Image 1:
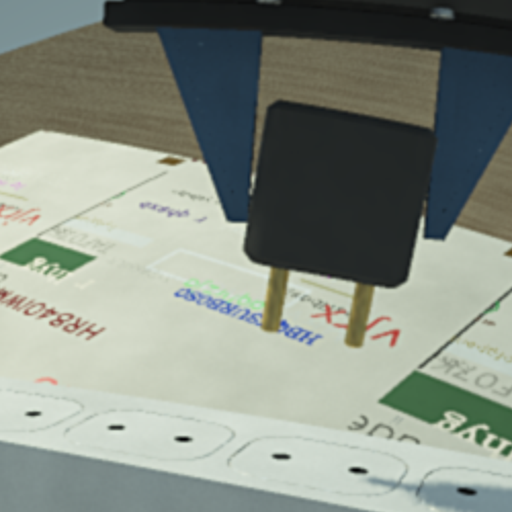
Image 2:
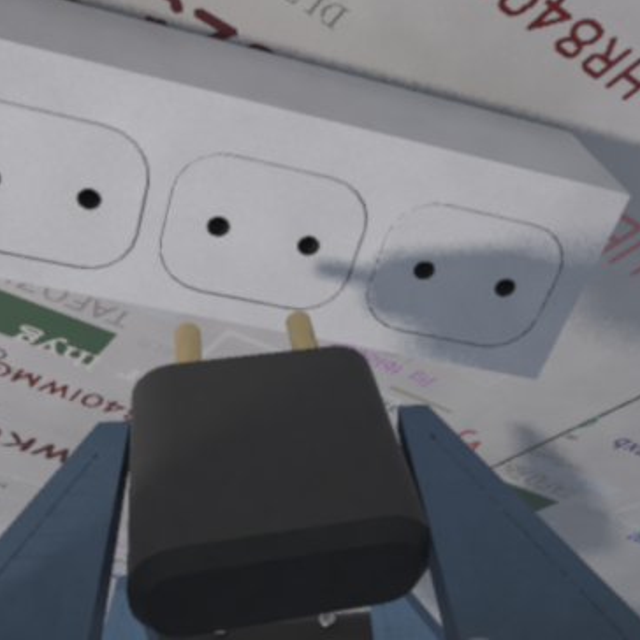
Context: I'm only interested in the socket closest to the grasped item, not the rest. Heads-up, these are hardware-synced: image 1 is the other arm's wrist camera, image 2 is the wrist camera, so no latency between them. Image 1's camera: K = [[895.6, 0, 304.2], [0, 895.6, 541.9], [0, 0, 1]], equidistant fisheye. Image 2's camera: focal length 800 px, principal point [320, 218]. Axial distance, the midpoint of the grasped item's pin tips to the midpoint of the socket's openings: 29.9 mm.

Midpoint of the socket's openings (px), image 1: [319, 463]
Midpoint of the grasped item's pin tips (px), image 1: [311, 338]
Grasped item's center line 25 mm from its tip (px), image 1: [331, 230]
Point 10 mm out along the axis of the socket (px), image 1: [323, 423]
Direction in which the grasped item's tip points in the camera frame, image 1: [-0.18, 0.87, 0.45]
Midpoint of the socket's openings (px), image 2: [263, 236]
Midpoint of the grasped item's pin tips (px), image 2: [242, 325]
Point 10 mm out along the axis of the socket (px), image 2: [265, 261]
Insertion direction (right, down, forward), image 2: [-0.08, -0.46, 0.88]
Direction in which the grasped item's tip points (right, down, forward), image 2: [-0.18, -0.49, 0.85]
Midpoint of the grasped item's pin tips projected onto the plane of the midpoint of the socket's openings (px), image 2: [243, 240]
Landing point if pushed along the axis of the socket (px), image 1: [301, 463]
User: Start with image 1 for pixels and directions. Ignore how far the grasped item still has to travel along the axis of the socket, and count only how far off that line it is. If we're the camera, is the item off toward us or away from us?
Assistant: toward us
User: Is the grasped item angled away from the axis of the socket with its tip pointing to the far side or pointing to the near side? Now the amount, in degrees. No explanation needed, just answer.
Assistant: 2° to the far side
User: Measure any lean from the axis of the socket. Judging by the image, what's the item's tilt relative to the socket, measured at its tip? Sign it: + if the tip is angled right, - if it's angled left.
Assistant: -6°
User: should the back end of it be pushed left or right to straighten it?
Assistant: left
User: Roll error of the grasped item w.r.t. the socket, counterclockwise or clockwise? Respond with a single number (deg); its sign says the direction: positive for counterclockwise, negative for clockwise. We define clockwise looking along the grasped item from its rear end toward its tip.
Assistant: +16
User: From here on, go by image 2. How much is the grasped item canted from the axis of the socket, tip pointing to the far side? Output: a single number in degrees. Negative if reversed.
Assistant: -2
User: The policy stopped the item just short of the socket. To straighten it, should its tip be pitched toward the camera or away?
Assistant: Its tip should be pitched away from the camera.
